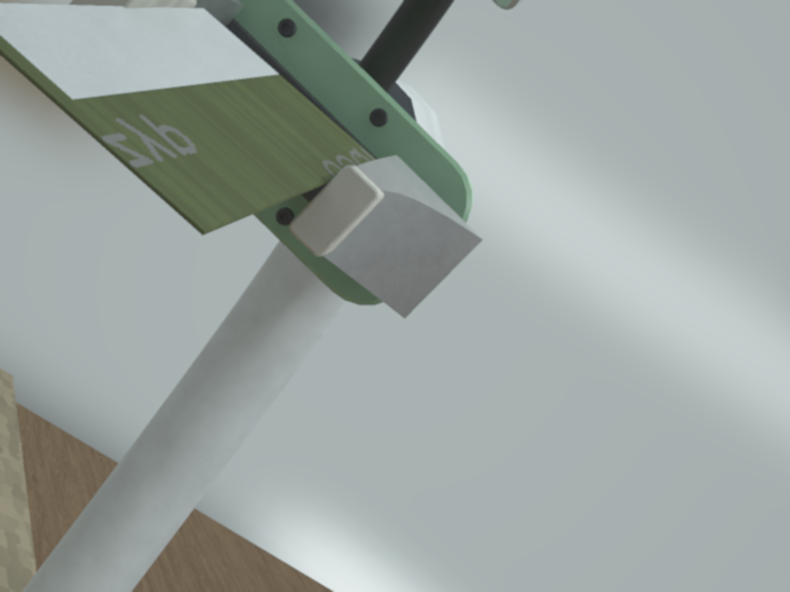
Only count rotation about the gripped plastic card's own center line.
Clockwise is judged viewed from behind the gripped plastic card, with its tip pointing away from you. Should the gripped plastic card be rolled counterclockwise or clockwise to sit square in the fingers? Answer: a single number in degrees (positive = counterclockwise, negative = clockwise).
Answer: +4
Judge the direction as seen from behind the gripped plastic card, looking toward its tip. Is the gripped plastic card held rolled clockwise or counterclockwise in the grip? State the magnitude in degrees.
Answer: clockwise, 4°
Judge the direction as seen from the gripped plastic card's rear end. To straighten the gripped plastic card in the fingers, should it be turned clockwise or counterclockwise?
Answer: counterclockwise
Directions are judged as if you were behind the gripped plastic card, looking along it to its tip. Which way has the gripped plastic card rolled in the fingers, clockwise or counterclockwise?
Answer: clockwise
